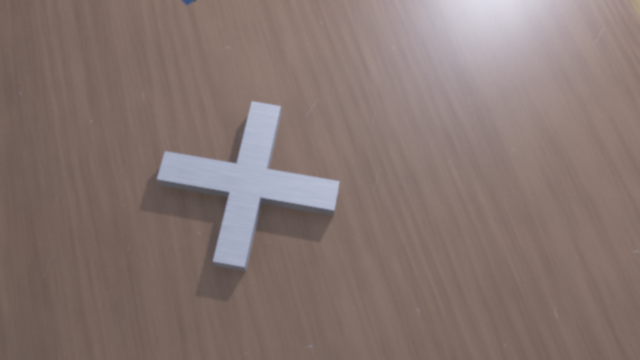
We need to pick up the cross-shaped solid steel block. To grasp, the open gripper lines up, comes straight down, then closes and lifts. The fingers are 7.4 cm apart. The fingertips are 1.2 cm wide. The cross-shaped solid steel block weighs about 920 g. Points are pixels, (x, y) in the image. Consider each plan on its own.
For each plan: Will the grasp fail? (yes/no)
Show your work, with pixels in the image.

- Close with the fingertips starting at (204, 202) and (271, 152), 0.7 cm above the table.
Way in: a finger hits the cross-shaped solid steel block at (271, 148).
Answer: yes

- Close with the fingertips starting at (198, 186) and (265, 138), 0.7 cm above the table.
Way in: a finger hits the cross-shaped solid steel block at (263, 129).
Answer: yes
